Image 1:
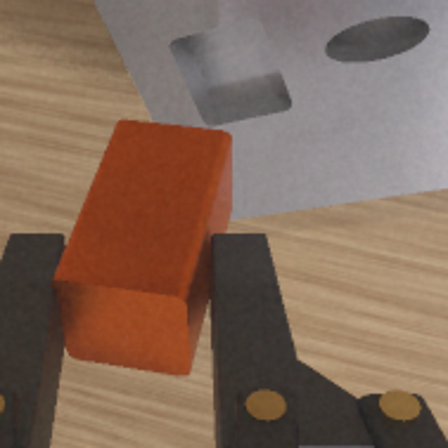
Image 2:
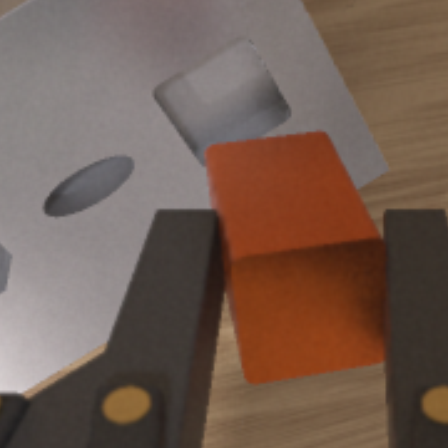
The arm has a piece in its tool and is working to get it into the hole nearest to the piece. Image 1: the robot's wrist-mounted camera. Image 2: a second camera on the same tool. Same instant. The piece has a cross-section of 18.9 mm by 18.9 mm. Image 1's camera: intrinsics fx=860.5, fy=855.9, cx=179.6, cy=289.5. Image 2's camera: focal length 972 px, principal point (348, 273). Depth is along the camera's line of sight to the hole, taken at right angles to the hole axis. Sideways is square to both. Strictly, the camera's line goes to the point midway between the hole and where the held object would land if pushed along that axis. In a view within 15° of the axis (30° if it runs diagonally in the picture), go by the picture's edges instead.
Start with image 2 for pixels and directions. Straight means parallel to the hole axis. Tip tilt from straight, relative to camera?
8° away from the camera.

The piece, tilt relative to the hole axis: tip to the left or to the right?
right

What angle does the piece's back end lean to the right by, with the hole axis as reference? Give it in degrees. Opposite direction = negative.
-4

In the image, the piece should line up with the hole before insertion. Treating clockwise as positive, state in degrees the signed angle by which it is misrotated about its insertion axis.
+24°

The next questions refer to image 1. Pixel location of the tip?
(175, 169)

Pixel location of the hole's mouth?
(230, 75)

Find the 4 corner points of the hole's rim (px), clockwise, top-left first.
(166, 41), (259, 16), (294, 109), (205, 127)

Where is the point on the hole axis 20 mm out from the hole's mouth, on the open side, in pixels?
(197, 132)

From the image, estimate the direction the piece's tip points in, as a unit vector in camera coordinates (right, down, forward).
[0.22, -0.76, 0.61]

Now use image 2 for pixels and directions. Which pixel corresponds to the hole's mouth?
(224, 103)

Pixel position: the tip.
(272, 194)

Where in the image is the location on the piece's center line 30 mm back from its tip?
(307, 296)

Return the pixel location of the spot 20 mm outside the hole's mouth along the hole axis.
(253, 158)

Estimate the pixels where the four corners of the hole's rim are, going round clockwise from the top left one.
(148, 90), (245, 31), (295, 115), (204, 170)

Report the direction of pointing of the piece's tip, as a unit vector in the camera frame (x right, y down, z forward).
[-0.22, -0.50, 0.84]

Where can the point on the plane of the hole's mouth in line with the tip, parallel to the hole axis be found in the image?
(223, 104)

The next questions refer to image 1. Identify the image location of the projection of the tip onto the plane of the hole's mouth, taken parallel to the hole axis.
(231, 75)
